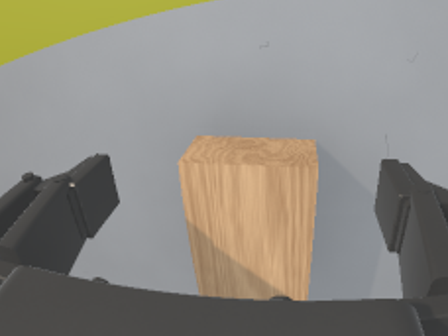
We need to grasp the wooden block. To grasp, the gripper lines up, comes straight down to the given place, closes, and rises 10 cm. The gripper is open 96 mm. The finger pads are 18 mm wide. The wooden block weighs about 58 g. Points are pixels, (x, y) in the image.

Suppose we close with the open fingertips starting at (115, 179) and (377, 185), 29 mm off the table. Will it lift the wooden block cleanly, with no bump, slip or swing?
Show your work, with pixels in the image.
Way in: clear.
Between the pads: nothing. They close 3 mm short of it.
Answer: No.
